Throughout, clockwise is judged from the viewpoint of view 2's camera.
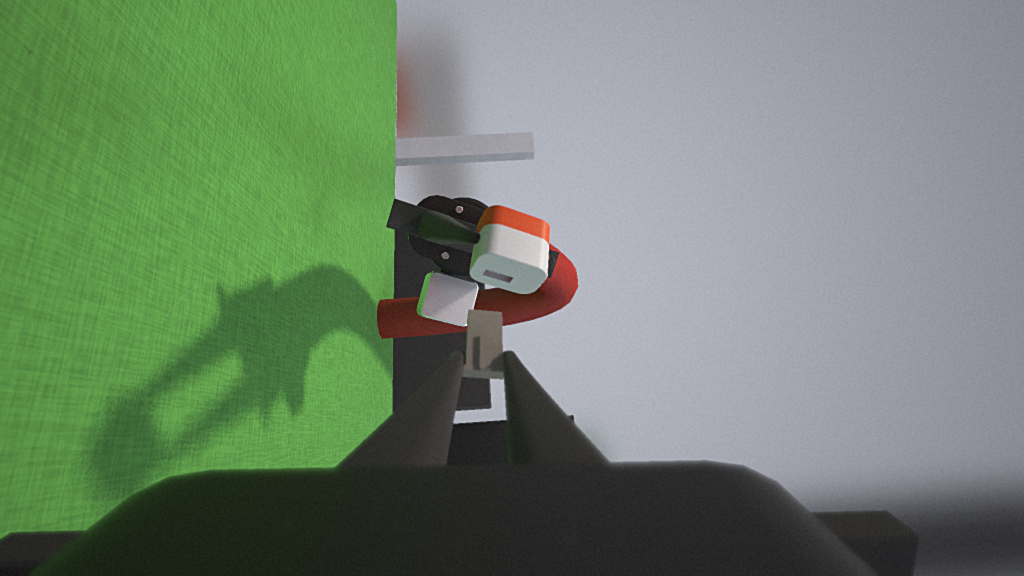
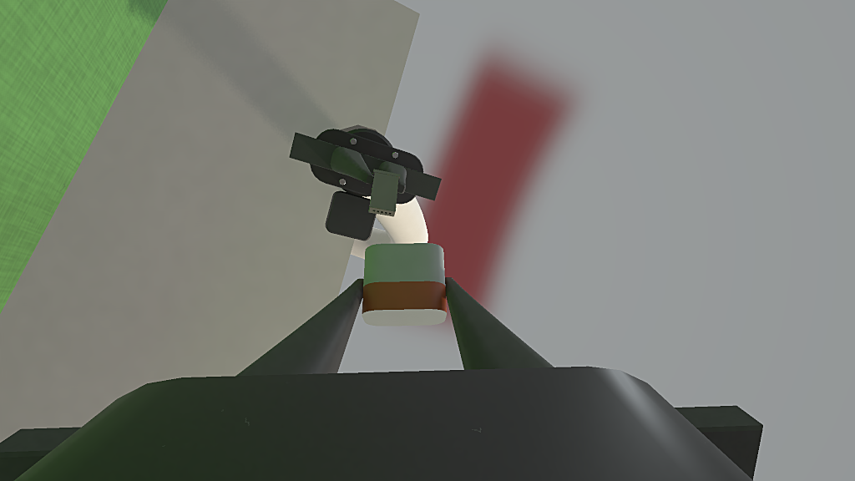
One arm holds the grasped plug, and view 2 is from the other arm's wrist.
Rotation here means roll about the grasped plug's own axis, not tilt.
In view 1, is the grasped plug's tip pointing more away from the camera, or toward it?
Away
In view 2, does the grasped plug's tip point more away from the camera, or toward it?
Toward
